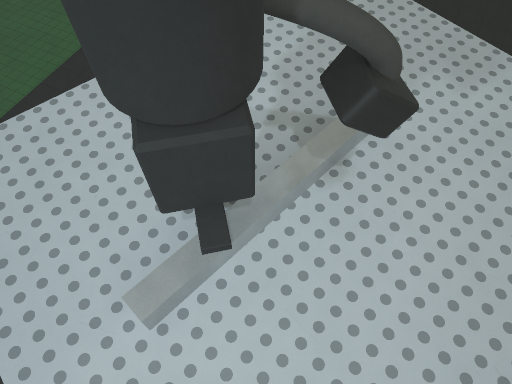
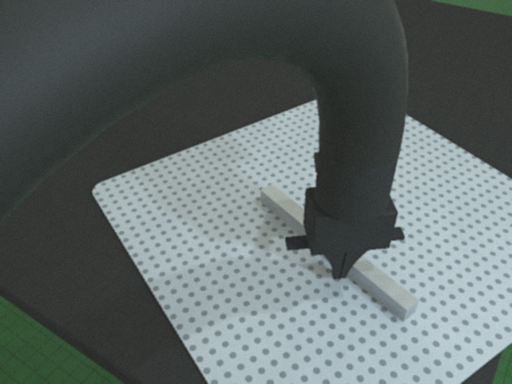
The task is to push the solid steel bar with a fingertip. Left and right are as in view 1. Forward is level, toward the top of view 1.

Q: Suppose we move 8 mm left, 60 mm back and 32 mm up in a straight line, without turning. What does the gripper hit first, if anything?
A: The solid steel bar
